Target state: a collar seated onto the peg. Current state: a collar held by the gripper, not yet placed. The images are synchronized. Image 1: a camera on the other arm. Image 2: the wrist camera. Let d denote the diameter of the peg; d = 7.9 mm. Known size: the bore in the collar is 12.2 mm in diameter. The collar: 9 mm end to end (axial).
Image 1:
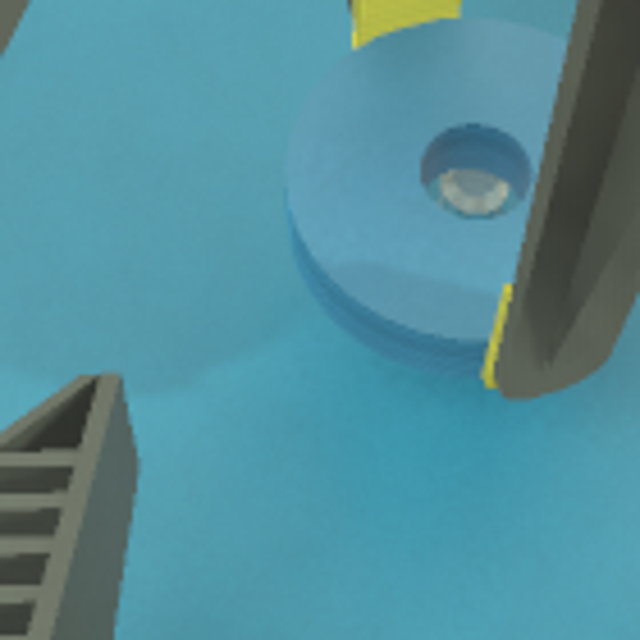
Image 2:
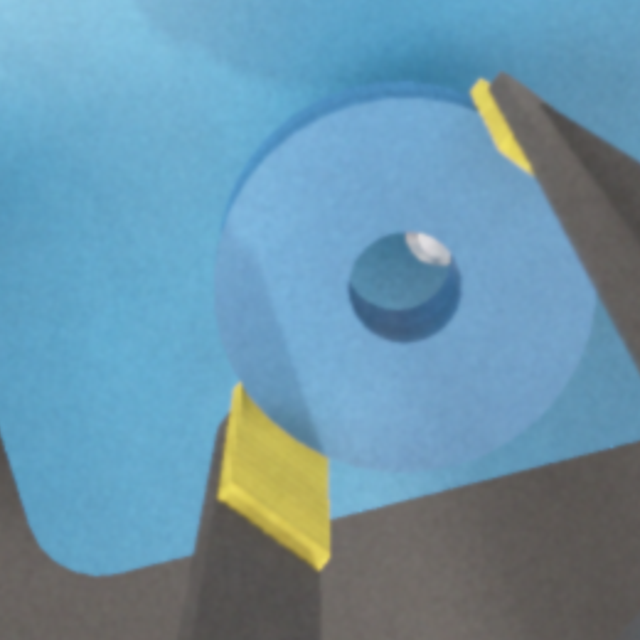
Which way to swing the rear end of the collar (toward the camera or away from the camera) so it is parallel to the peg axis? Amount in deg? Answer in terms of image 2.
1° away
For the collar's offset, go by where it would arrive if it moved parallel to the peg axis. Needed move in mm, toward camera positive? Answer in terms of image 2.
1.0 mm
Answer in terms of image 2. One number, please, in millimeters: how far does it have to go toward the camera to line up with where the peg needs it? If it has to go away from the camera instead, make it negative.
+1.0 mm
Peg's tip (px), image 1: (476, 177)
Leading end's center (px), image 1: (469, 215)
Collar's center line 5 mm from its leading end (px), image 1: (473, 191)
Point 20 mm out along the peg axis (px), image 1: (493, 80)
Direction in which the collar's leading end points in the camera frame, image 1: [-0.06, 0.45, 0.89]
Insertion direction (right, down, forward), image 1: [-0.07, 0.42, 0.90]
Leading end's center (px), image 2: (397, 258)
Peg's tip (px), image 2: (441, 236)
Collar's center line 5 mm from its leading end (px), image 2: (401, 273)
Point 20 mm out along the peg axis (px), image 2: (462, 307)
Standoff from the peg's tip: 0.0009 m
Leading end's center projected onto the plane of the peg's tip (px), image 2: (396, 255)
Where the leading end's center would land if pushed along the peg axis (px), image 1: (468, 219)
